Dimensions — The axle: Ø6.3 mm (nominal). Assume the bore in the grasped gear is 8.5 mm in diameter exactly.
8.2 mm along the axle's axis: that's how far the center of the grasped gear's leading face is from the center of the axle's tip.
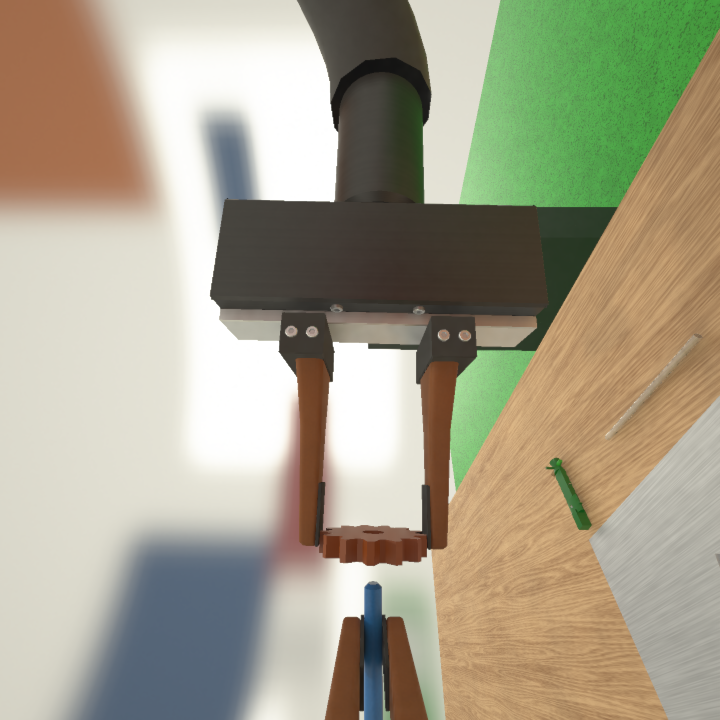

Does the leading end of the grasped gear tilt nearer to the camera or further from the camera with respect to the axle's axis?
nearer
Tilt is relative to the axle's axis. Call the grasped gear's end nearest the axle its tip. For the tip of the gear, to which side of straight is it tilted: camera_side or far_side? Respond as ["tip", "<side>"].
["tip", "camera_side"]
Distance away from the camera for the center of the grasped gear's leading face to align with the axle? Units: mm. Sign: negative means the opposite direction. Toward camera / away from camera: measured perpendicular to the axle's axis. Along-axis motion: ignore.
-6.3
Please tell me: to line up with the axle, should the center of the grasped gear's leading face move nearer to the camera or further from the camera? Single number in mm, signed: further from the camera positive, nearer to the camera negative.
-6.3
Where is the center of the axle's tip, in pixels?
(373, 582)
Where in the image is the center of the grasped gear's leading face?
(372, 553)
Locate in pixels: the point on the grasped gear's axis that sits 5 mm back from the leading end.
(373, 538)
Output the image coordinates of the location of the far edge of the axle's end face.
(373, 581)
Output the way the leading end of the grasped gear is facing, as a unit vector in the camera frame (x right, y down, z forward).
[-0.03, 0.96, -0.27]
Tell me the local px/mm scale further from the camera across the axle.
0.9
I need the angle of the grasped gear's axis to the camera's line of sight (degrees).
79
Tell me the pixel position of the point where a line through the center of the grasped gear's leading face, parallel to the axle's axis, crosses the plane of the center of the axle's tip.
(372, 577)
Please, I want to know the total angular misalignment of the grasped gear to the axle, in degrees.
3
